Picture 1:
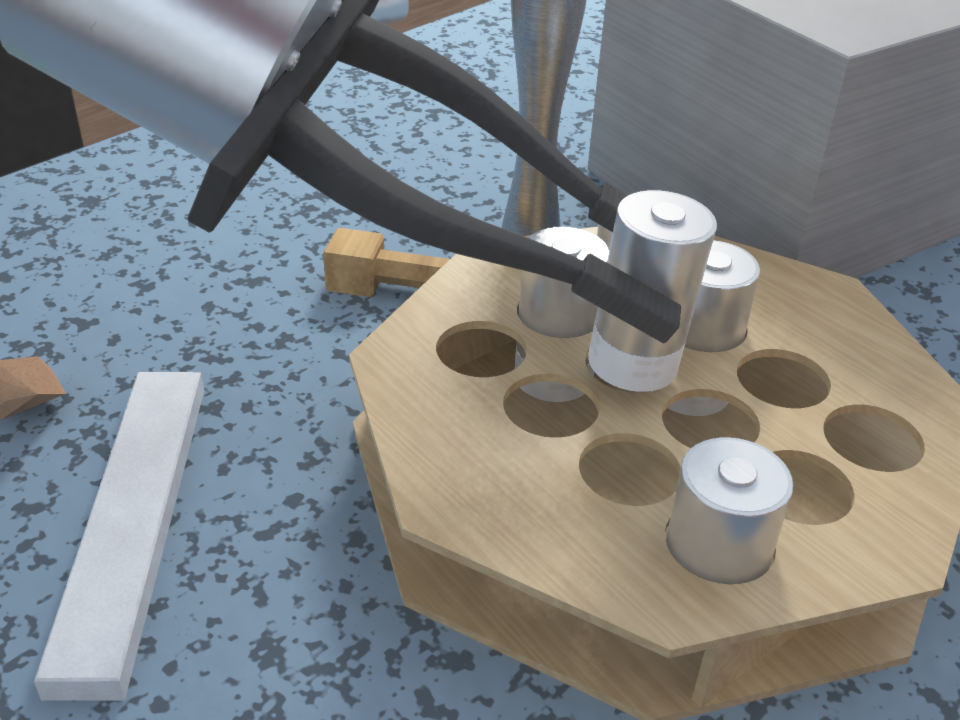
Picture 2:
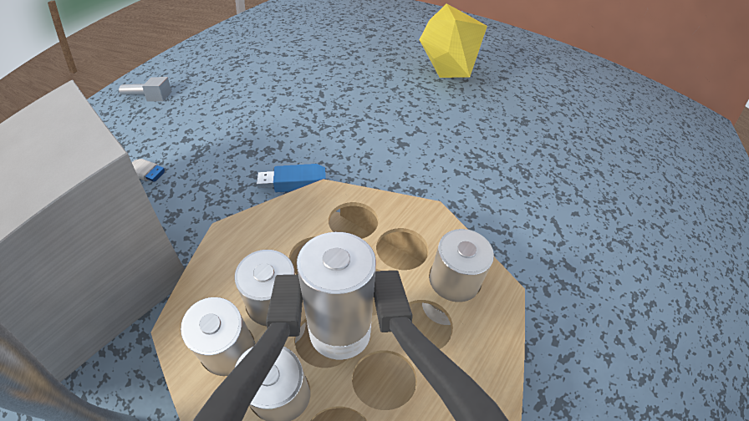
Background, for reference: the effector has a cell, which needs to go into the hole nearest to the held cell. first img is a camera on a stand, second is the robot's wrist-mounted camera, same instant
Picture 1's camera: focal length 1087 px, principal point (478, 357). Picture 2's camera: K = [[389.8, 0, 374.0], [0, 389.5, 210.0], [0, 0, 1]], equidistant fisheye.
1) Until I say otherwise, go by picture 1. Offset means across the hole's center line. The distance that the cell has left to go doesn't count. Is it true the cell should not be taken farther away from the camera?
No

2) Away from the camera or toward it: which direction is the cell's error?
Toward the camera.

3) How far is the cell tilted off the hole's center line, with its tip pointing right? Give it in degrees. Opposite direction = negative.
-3

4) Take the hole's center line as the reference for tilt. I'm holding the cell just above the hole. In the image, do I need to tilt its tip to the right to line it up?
Yes

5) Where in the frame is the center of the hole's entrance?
(631, 362)

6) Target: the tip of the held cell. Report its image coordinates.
(632, 362)

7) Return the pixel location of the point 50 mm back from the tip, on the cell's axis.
(667, 215)

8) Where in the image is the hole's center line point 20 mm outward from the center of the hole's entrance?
(639, 308)

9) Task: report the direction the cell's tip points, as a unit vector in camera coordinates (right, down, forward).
[-0.09, 0.77, 0.63]

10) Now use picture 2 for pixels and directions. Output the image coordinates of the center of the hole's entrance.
(325, 339)

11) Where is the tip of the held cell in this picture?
(339, 332)

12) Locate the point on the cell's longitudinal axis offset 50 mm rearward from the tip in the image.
(336, 260)

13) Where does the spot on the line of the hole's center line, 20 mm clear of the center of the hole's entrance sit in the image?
(322, 319)

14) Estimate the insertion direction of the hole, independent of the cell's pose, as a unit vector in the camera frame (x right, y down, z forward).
[-0.05, 0.68, 0.73]

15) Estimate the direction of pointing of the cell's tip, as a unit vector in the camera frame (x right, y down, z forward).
[-0.05, 0.72, 0.69]

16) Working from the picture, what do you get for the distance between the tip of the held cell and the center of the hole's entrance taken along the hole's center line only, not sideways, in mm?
5.4 mm

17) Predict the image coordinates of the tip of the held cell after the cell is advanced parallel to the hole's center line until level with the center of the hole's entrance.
(340, 337)

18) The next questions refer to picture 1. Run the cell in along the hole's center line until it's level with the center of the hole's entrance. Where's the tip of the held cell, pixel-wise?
(630, 377)
